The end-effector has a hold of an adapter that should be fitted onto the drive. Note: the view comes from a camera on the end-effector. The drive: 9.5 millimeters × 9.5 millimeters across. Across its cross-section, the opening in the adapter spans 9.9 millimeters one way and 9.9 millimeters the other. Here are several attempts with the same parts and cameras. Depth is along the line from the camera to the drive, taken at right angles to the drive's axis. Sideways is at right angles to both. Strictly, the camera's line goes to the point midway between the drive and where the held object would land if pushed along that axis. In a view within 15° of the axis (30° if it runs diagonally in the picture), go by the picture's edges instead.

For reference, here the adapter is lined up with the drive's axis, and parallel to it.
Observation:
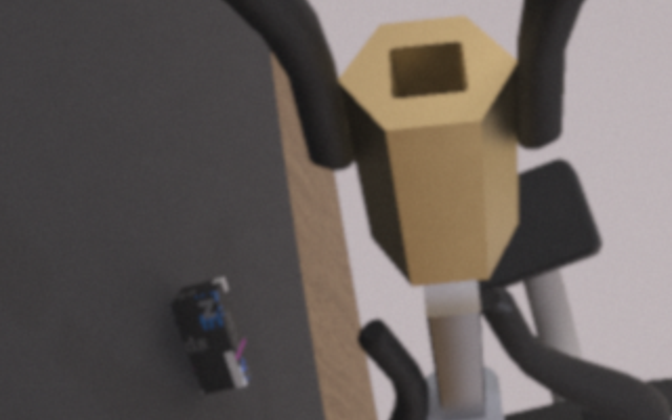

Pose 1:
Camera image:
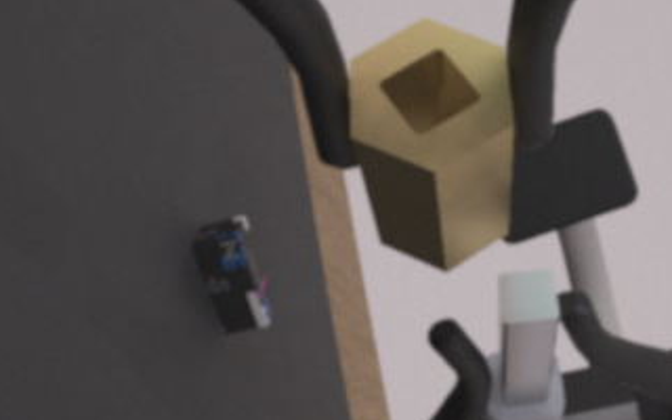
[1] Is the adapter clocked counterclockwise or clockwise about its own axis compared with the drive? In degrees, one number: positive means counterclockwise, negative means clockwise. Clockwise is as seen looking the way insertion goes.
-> +28

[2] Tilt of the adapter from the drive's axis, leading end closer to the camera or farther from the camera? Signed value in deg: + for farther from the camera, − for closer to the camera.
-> +7
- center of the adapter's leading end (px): (441, 206)
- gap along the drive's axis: 14.6 mm

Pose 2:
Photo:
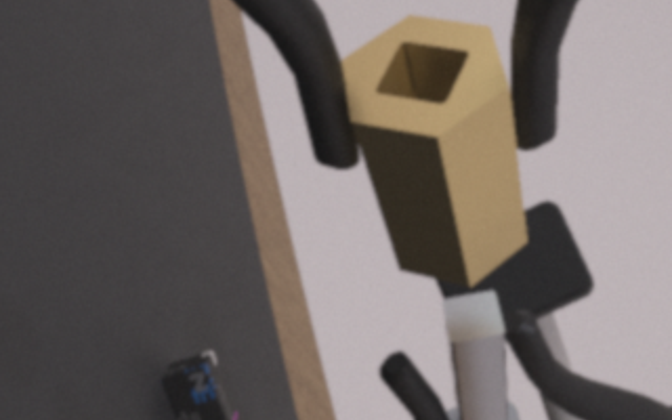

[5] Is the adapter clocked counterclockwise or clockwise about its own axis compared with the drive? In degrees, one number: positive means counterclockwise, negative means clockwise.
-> -30

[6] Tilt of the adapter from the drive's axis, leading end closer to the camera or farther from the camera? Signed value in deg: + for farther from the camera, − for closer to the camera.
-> +6
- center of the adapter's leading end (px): (456, 227)
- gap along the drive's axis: 19.5 mm

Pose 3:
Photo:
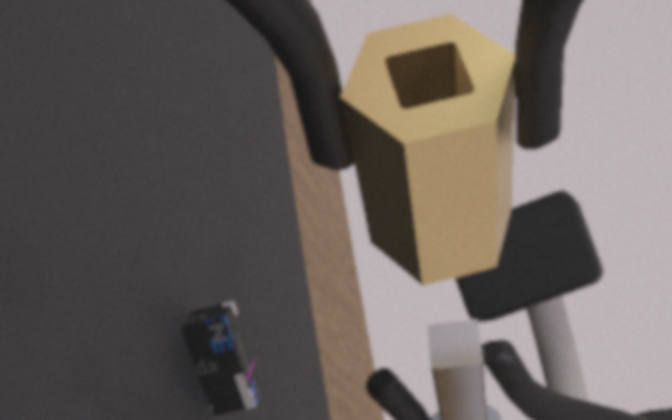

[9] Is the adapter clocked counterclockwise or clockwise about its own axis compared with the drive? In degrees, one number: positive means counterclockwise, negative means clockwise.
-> +11

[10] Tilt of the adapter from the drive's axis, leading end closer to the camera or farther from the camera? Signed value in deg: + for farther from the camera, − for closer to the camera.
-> +4
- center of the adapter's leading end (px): (441, 224)
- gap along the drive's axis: 29.5 mm

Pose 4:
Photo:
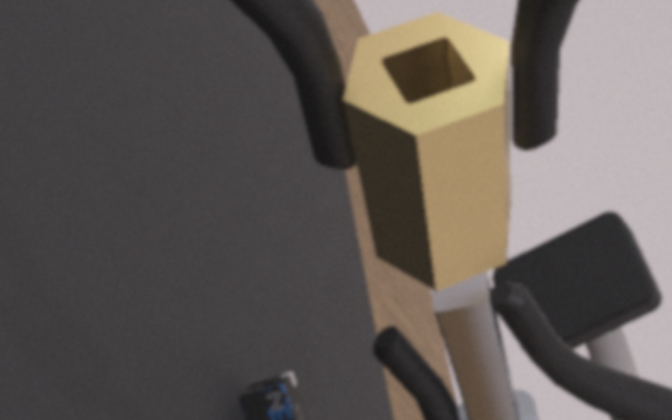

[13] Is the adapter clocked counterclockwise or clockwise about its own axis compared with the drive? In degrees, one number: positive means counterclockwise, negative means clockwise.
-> +19

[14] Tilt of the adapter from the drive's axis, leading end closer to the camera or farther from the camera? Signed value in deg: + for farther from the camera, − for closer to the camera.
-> +10
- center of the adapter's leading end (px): (444, 231)
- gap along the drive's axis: 13.2 mm

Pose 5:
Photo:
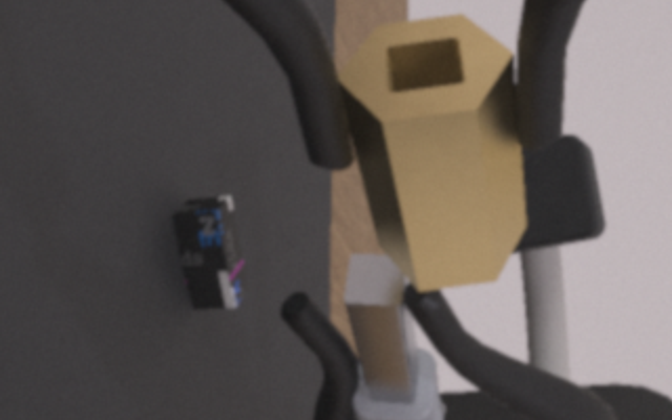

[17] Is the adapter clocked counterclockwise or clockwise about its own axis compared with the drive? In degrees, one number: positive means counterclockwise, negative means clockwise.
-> +10

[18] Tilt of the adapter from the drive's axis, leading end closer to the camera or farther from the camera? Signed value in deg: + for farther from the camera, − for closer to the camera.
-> -8
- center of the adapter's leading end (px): (452, 237)
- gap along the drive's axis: 9.0 mm

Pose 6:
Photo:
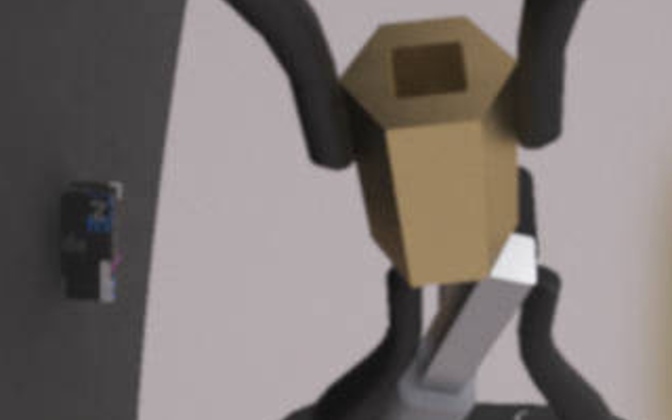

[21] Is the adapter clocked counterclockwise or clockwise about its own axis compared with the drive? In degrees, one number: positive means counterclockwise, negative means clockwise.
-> +6

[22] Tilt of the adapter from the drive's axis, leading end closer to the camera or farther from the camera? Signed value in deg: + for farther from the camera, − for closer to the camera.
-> +8
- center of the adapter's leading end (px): (444, 231)
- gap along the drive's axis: 4.0 mm

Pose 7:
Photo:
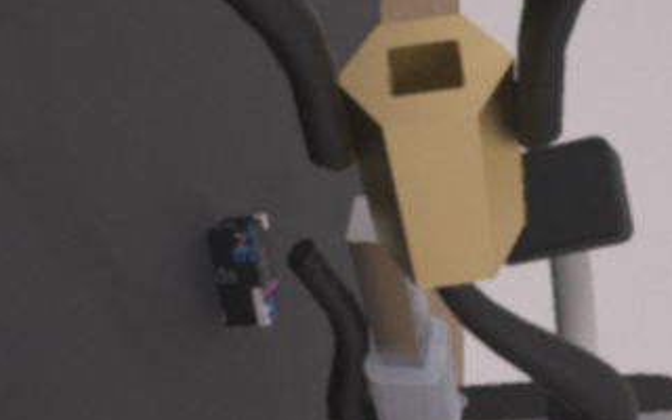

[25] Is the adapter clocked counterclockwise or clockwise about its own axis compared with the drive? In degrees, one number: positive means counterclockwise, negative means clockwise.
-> +11

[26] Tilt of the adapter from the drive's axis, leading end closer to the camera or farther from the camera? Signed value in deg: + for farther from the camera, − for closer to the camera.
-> -1
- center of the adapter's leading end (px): (450, 233)
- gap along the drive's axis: 3.0 mm
